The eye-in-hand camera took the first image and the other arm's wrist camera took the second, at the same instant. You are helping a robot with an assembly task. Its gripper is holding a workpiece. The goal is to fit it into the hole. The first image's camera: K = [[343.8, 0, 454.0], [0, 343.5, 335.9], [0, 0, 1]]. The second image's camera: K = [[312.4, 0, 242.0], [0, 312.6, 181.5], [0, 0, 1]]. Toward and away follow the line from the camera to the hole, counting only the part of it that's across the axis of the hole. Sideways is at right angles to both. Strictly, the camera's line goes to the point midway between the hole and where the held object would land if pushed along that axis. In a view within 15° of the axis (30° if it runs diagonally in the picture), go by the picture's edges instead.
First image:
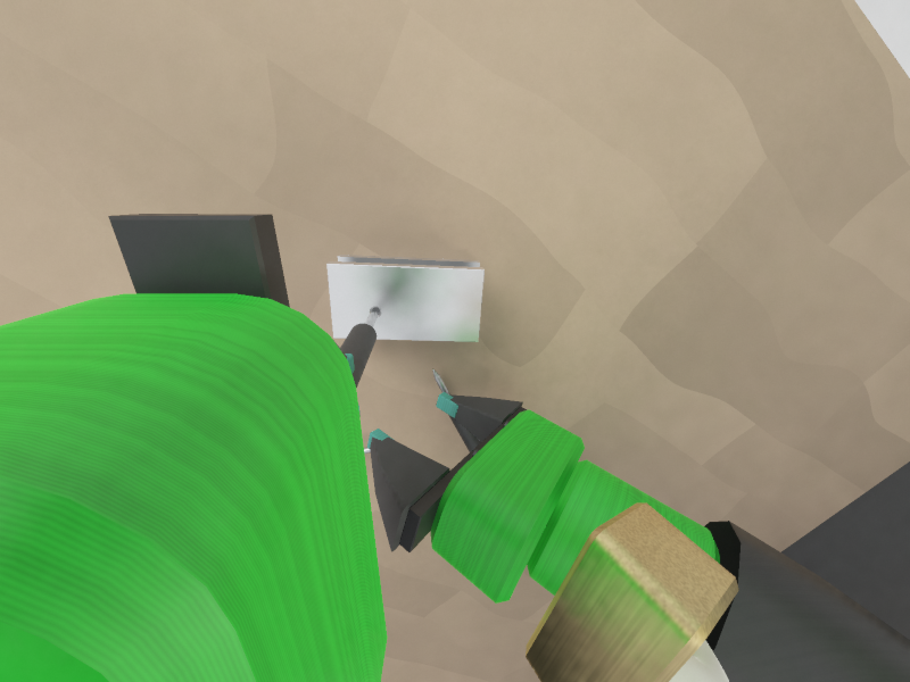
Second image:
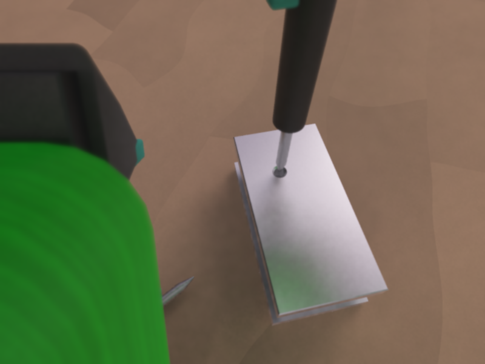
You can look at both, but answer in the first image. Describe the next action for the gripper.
It's lined up and straight, so slide it straight in.
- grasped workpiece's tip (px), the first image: (375, 312)
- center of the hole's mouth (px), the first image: (375, 312)
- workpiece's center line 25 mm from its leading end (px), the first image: (366, 329)
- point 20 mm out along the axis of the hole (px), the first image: (368, 325)
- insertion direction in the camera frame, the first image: [-0.05, -0.38, 0.92]
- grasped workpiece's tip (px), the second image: (279, 171)
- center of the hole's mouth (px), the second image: (279, 171)
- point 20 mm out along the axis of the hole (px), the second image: (284, 143)
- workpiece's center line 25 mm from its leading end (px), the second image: (286, 134)
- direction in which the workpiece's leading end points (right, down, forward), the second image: [0.00, 0.51, 0.86]
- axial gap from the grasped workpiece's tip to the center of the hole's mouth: 0.2 mm
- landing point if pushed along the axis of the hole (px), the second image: (279, 171)
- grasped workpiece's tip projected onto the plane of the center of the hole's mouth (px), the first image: (375, 312)
